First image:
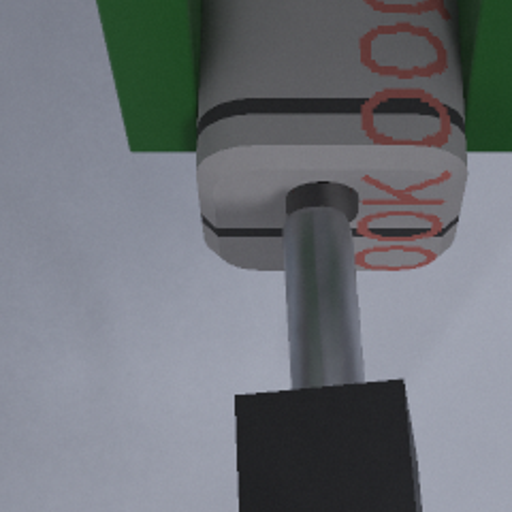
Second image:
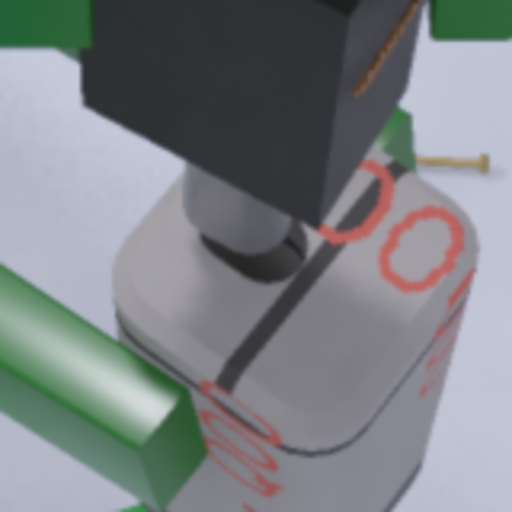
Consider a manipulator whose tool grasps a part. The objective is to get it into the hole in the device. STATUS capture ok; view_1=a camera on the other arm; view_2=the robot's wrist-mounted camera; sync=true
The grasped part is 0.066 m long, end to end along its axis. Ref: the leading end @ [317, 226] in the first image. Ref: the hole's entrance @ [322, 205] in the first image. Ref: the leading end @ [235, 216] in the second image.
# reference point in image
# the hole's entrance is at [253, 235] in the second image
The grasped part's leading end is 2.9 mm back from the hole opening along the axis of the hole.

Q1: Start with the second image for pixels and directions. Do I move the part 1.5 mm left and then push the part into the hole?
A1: Not yet. That move goes the wrong way. Tilt the part's back end 3.1 deg to the near side, pivoting on its leading end. Twist it 7.0 deg clockwise, as seen from its back end. Shift the part 1.5 mm right. Then slide it straight in.
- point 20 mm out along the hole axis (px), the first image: [324, 408]
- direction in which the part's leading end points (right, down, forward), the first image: [-0.06, -0.88, 0.47]
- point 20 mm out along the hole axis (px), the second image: [257, 130]
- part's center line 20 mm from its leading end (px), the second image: [245, 94]
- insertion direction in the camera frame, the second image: [0.02, 0.43, 0.90]
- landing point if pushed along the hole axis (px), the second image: [235, 230]
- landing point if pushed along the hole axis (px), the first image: [317, 198]

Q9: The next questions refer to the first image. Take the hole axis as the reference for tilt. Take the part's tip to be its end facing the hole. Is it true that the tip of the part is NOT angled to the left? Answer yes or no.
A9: no

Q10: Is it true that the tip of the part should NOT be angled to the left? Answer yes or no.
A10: yes

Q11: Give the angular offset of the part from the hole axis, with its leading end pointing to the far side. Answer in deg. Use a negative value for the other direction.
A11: +0.7

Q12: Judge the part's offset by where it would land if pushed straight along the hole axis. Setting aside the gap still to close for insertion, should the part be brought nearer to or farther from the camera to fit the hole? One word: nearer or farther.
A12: farther

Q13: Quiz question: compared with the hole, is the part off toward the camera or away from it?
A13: Toward it
